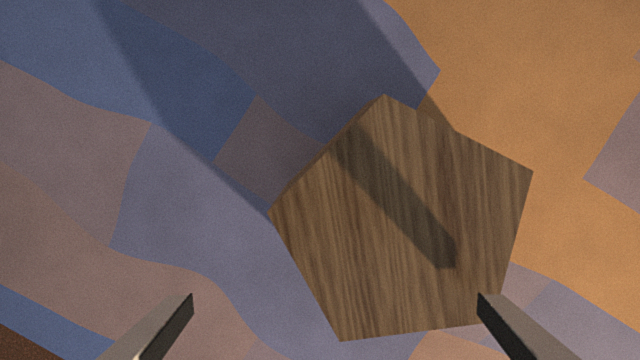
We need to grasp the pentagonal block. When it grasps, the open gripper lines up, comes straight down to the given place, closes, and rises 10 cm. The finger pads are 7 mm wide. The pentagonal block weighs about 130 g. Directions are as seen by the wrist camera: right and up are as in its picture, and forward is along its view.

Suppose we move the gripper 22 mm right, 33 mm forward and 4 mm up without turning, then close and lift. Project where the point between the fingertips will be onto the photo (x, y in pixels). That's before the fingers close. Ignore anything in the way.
[381, 265]

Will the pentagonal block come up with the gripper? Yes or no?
Yes
